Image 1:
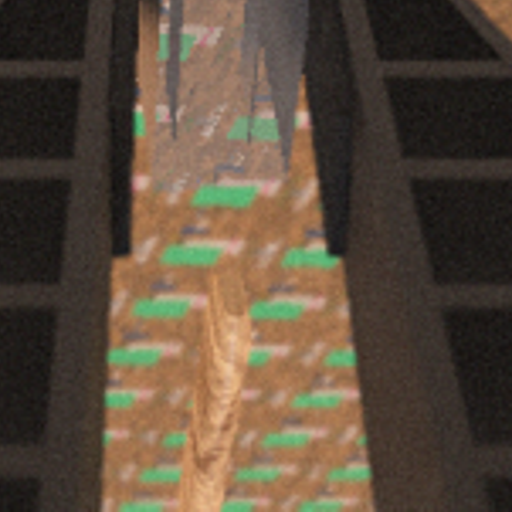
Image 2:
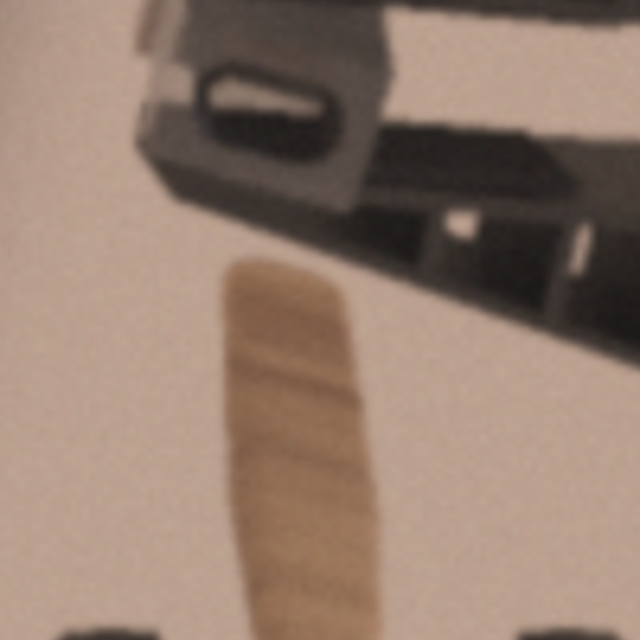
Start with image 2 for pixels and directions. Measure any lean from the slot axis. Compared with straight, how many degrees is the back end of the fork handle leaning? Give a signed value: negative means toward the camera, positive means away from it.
-2°
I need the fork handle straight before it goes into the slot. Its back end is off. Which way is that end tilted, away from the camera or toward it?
Toward the camera.
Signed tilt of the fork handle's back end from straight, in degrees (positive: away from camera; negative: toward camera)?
-2°
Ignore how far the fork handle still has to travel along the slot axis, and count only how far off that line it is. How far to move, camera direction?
4.5 mm toward the camera.
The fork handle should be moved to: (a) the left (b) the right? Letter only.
a
